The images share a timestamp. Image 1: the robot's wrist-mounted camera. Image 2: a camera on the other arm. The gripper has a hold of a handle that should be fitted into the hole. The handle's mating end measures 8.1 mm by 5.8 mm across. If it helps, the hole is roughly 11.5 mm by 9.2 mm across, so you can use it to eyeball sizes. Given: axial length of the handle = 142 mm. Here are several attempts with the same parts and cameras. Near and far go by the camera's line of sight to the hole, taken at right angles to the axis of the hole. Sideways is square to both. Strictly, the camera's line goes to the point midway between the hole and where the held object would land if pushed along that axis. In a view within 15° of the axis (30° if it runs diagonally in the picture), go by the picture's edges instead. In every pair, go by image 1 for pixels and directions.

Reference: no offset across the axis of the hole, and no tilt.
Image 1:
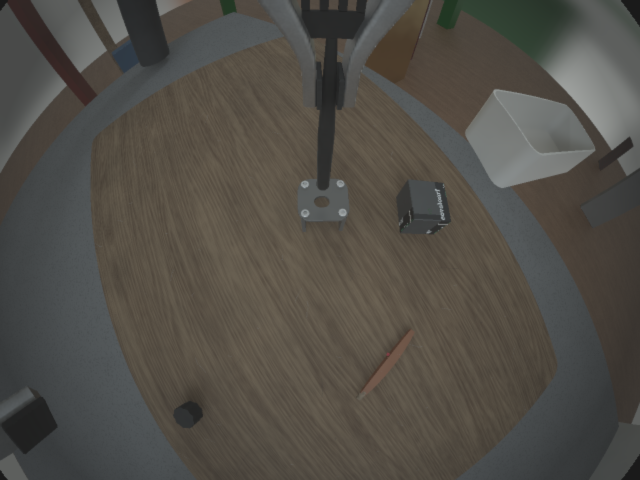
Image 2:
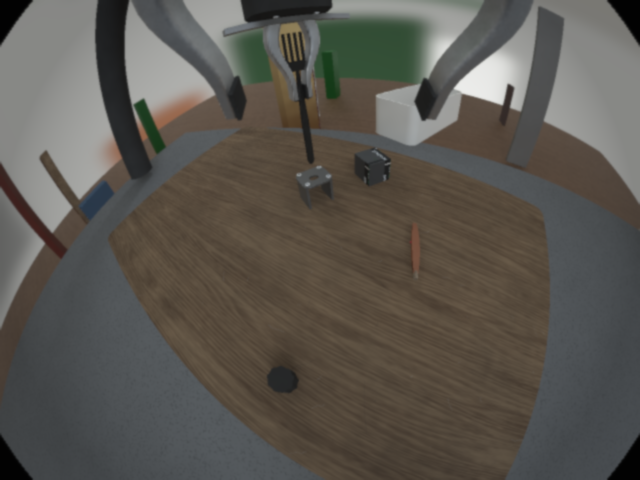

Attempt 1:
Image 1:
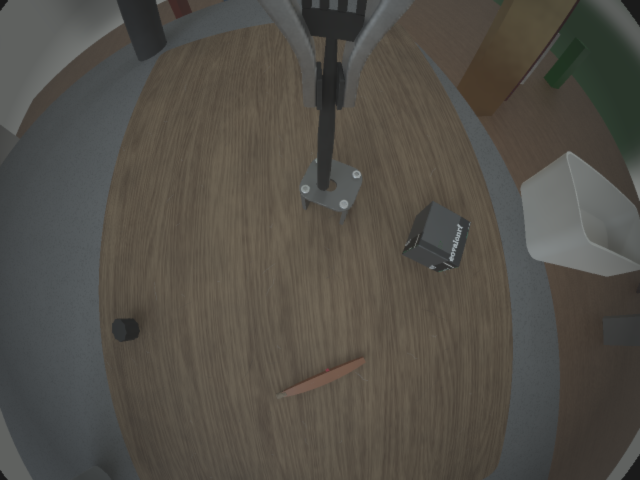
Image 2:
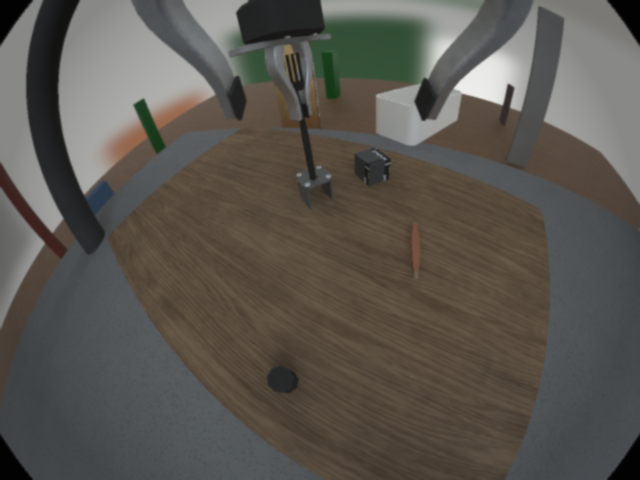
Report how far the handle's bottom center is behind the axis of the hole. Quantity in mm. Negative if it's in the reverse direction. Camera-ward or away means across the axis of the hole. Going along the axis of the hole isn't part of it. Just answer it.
-3.1
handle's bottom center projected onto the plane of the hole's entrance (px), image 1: (322, 188)
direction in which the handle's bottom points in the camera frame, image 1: [0.00, 0.28, 0.96]

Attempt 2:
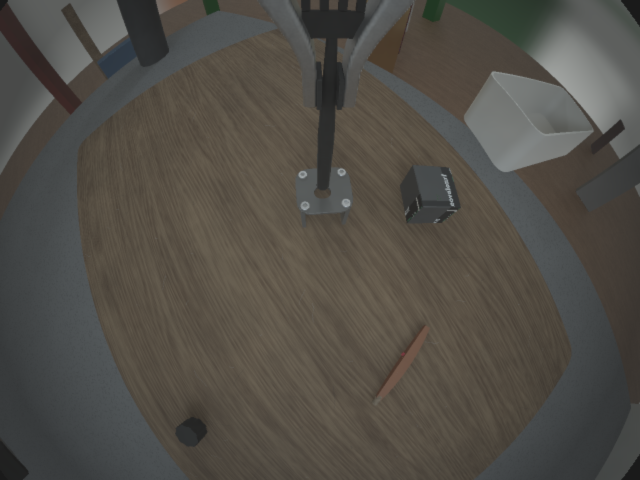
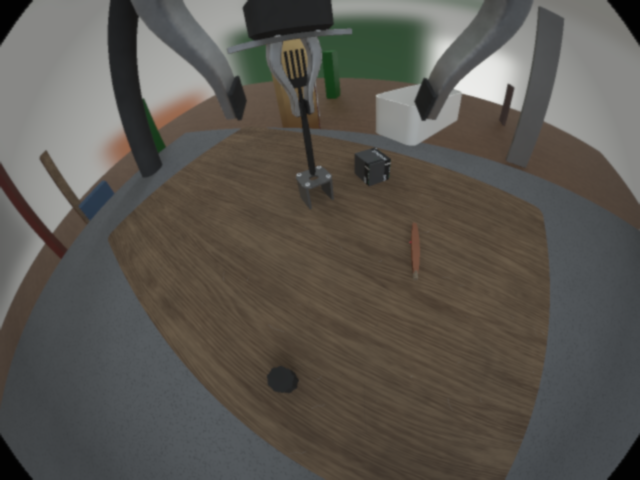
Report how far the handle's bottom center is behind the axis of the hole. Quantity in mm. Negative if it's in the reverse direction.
1.0
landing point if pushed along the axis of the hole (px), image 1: (322, 190)
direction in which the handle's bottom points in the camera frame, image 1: [0.00, 0.28, 0.96]

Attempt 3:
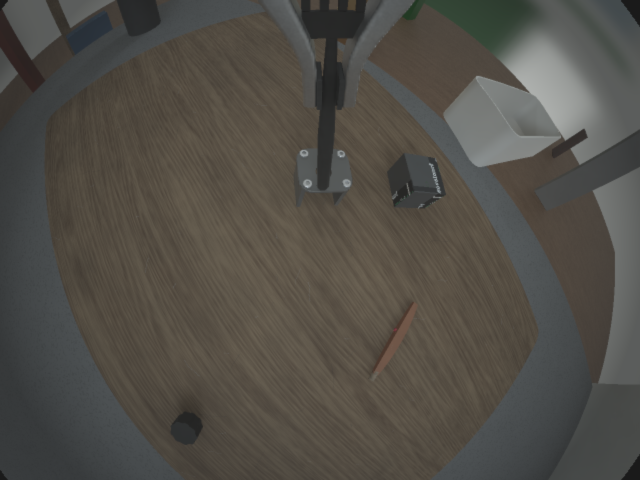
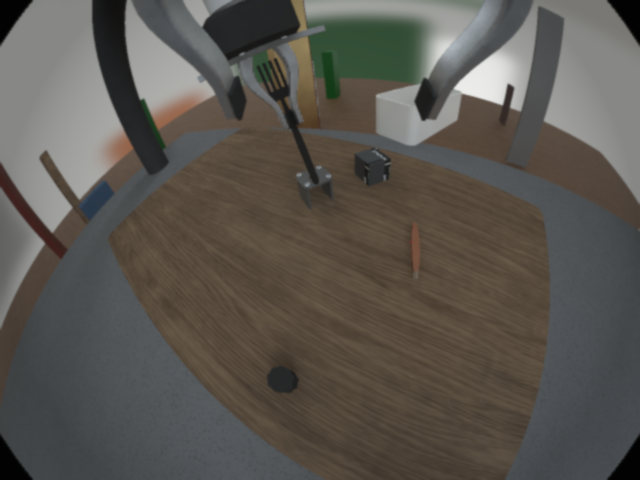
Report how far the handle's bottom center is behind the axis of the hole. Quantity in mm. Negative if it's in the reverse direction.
-12.6
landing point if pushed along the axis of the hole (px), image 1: (322, 188)
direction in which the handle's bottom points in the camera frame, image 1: [0.00, 0.28, 0.96]
